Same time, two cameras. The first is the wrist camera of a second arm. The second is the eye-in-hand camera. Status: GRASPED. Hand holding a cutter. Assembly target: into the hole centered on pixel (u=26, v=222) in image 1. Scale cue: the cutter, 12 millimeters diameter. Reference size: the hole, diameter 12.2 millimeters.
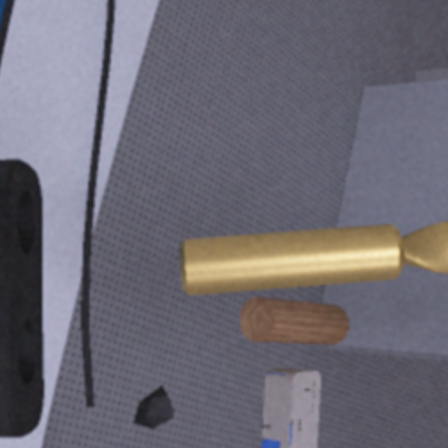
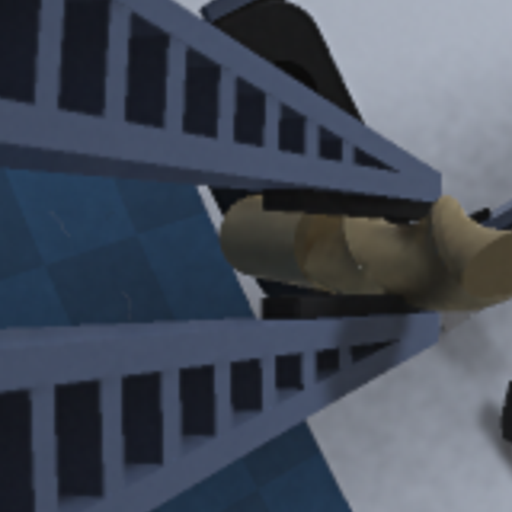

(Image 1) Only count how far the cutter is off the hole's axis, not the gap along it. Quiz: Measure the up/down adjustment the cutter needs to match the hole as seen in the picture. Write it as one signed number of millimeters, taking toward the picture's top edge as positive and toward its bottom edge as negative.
+9.6 mm
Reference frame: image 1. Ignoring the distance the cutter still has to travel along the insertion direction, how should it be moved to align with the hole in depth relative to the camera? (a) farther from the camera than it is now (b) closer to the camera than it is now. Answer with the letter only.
b
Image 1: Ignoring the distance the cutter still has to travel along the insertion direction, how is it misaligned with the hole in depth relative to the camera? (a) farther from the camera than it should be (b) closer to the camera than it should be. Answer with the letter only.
a
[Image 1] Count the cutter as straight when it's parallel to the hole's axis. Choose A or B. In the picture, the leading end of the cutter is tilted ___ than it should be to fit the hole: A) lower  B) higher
A
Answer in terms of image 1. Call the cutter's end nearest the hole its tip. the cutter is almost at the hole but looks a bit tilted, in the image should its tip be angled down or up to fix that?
its tip should be angled up.
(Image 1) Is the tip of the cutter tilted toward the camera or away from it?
toward
